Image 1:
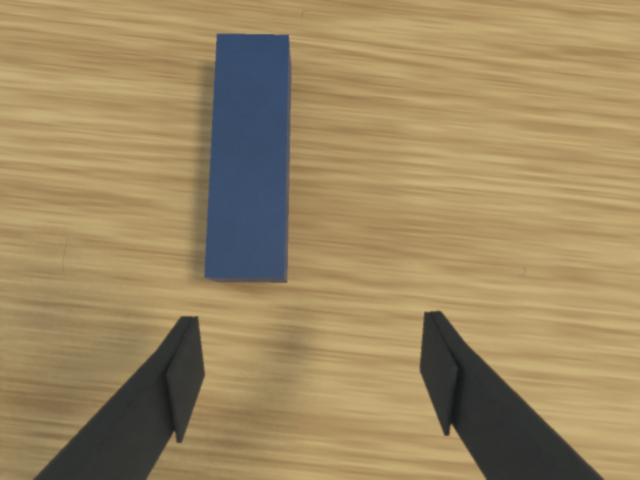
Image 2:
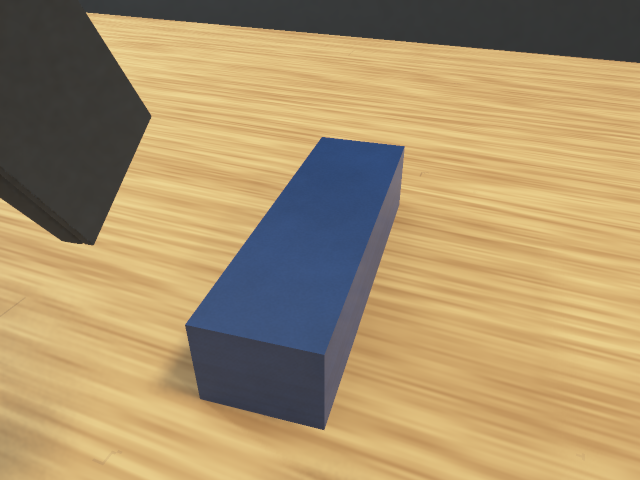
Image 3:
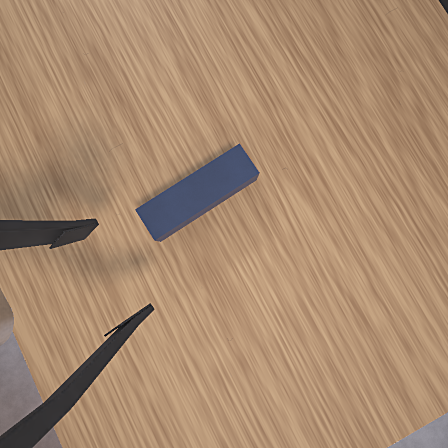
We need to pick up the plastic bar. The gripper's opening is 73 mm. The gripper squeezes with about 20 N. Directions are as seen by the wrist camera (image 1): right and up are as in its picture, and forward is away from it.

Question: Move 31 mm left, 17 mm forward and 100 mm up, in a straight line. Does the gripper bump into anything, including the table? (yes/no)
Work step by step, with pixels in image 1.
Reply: Path of the gripper's tip: (312, 343) to (229, 64)
Height above the table: 88 mm to 88 mm
Nothing is in the way.
Answer: no
